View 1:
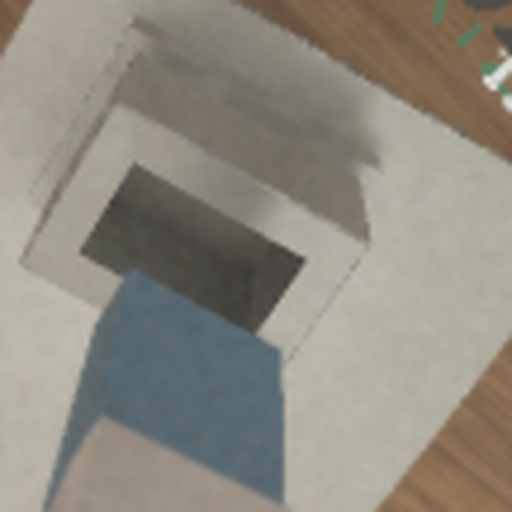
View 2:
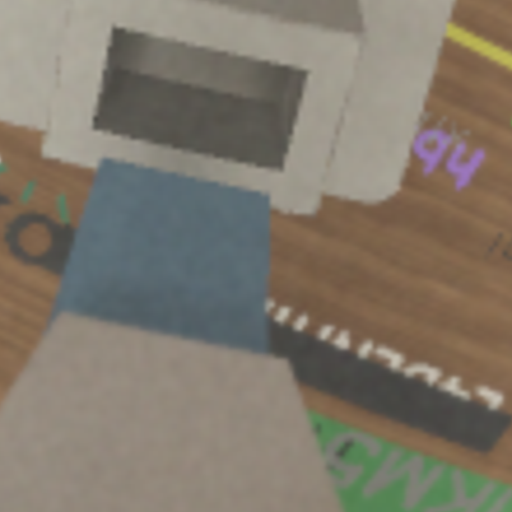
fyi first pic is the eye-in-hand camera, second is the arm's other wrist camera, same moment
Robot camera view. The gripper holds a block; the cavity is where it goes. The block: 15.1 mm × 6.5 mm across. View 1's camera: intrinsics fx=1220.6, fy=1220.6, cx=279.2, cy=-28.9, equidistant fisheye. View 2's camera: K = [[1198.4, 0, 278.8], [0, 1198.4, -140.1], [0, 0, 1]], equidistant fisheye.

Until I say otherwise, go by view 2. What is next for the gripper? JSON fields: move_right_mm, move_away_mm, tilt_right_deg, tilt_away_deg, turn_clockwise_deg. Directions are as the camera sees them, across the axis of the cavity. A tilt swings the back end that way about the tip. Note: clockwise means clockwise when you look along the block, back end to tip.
{"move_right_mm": 0.2, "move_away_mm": -1.8, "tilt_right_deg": 0, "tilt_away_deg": 0, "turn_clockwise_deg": 0}

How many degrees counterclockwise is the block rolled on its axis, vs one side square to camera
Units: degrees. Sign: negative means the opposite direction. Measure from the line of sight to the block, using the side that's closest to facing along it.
-3
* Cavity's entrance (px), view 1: [192, 257]
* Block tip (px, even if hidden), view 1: [189, 332]
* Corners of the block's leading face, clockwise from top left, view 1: [135, 276], [268, 347], [241, 386], [109, 317]
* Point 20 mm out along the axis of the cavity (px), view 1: [177, 350]
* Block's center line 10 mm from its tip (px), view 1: [181, 389]
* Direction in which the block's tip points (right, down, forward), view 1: [-0.01, -0.19, 0.98]
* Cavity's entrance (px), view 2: [198, 100]
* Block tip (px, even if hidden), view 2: [179, 202]
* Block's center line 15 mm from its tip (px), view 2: [164, 291]
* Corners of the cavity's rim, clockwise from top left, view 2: [112, 25], [309, 70], [282, 171], [91, 129]
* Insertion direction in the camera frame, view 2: [0.00, -0.20, 0.98]
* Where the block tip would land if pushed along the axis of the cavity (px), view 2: [194, 115]
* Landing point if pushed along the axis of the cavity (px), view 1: [201, 244]

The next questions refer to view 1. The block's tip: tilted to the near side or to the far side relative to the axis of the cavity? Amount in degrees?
0 degrees
